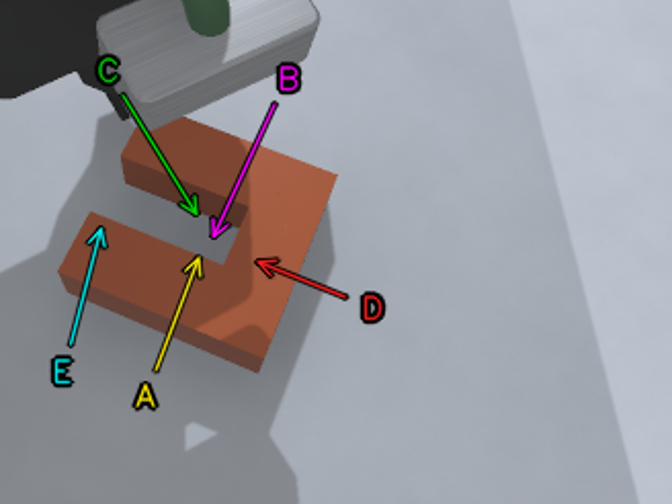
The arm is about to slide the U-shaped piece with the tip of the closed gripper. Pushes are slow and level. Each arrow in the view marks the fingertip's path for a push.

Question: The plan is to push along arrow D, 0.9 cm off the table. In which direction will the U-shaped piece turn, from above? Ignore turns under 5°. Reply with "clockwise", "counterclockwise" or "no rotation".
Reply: no rotation
